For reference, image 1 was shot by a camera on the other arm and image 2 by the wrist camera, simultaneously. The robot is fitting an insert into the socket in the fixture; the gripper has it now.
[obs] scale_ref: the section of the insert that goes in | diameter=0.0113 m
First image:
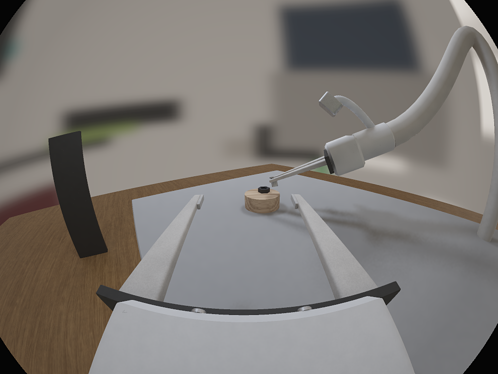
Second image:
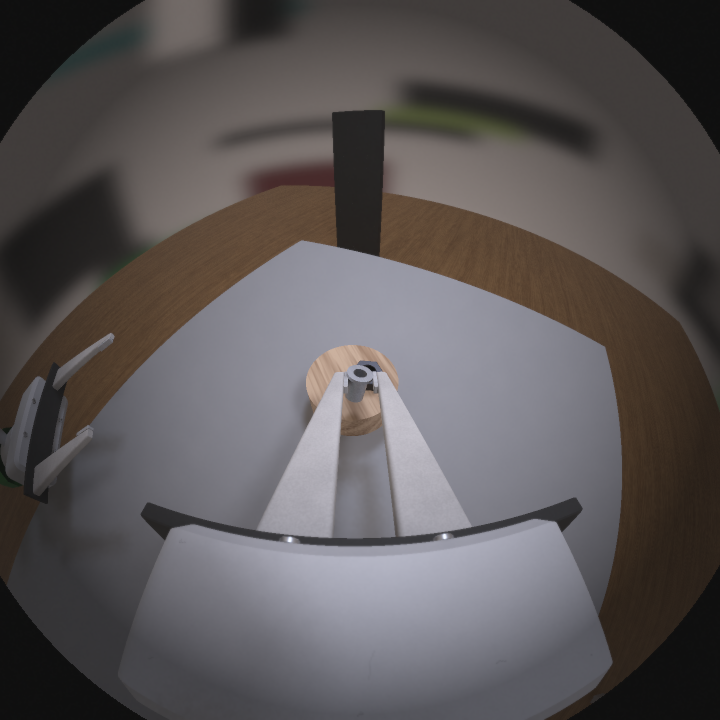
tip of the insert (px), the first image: (275, 186)
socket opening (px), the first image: (263, 187)
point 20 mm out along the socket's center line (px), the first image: (264, 177)
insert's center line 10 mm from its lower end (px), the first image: (274, 181)
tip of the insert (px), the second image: (354, 395)
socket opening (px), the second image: (367, 371)
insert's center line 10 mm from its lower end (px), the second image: (357, 383)
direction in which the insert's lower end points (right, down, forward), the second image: [-0.20, 0.80, 0.56]
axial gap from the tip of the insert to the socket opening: 7 mm
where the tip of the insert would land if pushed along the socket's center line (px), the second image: (354, 402)
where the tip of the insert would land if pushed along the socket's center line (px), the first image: (274, 190)
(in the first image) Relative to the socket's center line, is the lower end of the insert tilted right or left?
right
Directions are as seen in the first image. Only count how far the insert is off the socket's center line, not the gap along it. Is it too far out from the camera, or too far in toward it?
Too far in toward the camera, 16 mm.
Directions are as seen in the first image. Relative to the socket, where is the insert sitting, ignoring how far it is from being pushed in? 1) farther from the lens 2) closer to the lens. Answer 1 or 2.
2
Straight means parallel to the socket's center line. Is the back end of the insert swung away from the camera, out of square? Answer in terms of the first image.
Yes
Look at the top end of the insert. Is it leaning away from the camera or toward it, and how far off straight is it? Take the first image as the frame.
Away from the camera, 16 degrees
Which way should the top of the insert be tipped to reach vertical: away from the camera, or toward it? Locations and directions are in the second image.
toward
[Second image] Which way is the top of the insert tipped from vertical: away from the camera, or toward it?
away
